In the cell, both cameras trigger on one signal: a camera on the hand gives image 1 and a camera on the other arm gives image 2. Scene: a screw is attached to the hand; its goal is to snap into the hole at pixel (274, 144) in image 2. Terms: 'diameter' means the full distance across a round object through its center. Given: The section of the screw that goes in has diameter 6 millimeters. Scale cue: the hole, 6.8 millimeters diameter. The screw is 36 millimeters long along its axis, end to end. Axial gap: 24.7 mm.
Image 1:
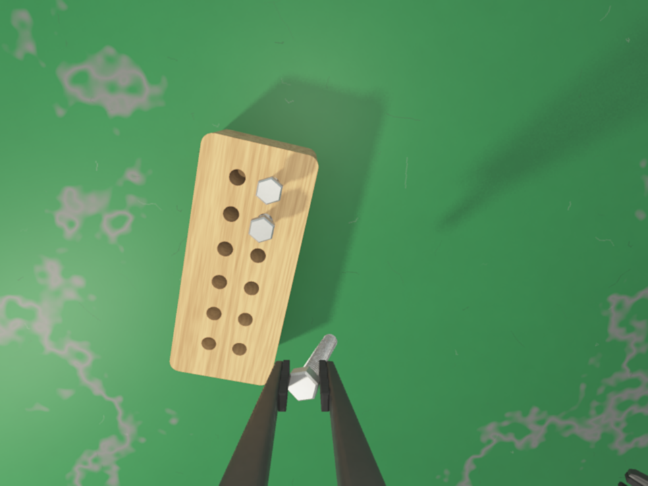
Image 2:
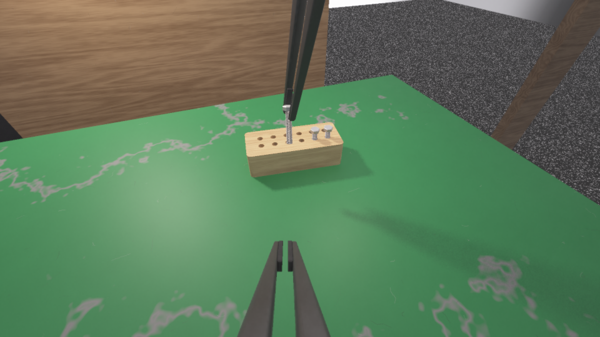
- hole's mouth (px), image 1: (245, 319)
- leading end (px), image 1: (330, 340)
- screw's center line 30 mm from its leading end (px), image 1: (307, 377)
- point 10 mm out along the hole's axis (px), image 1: (242, 330)
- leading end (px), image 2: (289, 143)
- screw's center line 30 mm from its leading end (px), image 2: (288, 112)
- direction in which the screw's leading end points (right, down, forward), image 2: [0.02, 0.91, 0.41]
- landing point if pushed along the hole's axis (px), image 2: (290, 162)
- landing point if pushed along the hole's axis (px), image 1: (327, 312)
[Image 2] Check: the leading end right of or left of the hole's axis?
right
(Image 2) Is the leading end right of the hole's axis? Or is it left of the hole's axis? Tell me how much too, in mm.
right, 15.4 mm
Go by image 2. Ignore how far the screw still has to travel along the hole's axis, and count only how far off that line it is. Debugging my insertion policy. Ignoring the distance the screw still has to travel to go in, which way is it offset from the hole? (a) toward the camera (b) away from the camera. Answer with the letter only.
a
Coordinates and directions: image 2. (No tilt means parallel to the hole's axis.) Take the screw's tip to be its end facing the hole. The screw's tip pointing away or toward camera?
toward
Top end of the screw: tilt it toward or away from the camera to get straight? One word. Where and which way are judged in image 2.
toward
